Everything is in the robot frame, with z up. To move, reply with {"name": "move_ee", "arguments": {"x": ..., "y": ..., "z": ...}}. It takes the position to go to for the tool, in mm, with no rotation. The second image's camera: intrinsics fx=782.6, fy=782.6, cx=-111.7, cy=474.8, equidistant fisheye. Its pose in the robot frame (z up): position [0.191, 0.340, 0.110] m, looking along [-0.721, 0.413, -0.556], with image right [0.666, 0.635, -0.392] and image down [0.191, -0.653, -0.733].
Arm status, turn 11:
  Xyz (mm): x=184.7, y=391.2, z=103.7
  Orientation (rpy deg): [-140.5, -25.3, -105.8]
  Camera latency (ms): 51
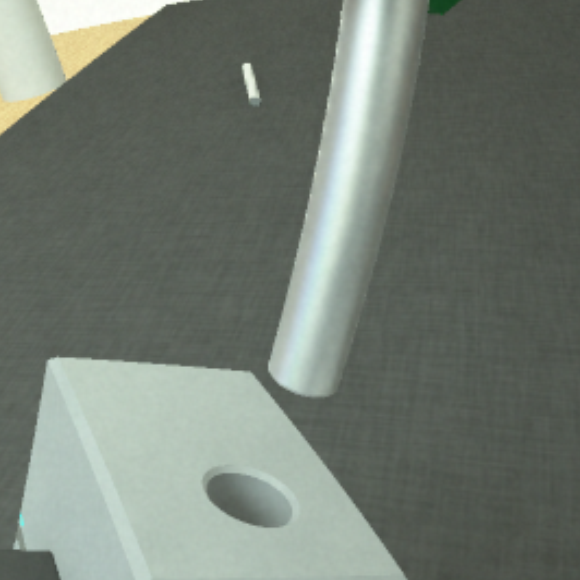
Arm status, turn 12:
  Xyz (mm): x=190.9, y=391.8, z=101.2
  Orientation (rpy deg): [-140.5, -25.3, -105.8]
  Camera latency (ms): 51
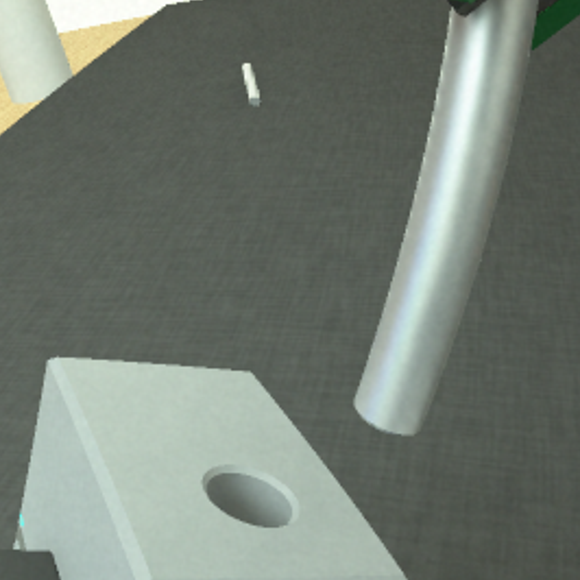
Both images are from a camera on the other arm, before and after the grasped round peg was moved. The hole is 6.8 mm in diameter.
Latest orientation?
[-140.5, -25.3, -105.8]

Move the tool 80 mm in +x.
{"name": "move_ee", "arguments": {"x": 270.9, "y": 391.8, "z": 101.2}}
